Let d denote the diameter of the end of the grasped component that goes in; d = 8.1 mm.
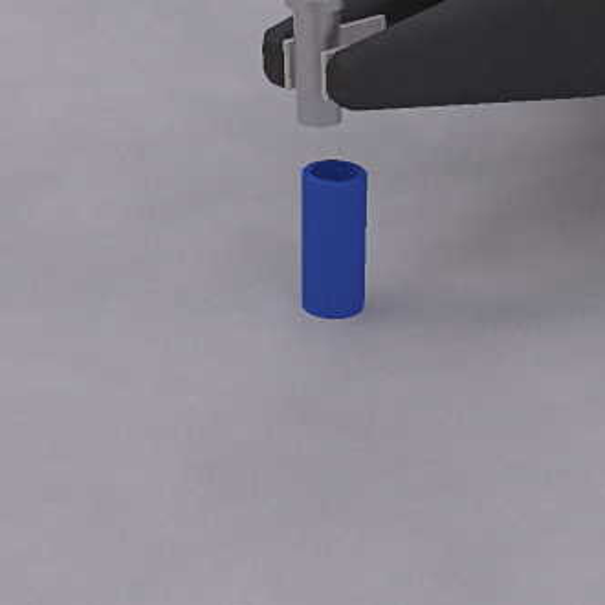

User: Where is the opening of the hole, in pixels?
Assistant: (334, 171)
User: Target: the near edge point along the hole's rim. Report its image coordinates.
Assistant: (334, 181)
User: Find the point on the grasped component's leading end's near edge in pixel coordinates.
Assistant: (319, 127)
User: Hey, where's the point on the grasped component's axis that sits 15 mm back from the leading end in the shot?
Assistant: (316, 36)
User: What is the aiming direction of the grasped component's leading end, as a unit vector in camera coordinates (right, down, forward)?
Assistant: [-0.05, 0.85, 0.53]
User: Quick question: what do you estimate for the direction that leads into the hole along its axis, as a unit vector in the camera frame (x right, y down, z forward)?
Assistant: [-0.09, 0.82, 0.56]
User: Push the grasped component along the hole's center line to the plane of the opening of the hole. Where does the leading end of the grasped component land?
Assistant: (319, 165)
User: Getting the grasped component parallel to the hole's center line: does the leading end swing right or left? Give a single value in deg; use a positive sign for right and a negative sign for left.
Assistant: -2
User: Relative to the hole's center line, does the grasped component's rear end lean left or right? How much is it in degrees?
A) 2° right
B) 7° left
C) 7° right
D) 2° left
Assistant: D
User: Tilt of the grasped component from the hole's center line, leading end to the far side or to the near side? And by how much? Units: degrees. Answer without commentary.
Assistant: 2° to the near side
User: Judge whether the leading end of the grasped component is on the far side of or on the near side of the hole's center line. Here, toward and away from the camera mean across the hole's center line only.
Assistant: far side
